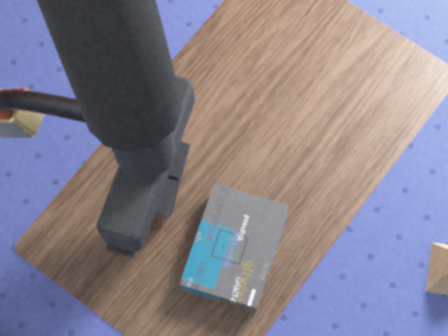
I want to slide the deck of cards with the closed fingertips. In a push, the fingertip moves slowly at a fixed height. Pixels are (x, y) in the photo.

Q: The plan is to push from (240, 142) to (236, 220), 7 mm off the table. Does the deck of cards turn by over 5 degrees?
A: No.
